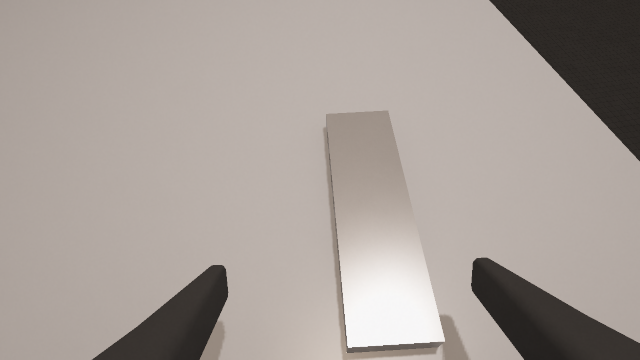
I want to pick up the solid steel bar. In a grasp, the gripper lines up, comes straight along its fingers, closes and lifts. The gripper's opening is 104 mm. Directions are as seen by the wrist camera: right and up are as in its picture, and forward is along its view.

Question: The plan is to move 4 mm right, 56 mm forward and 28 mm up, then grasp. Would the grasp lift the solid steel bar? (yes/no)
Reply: yes
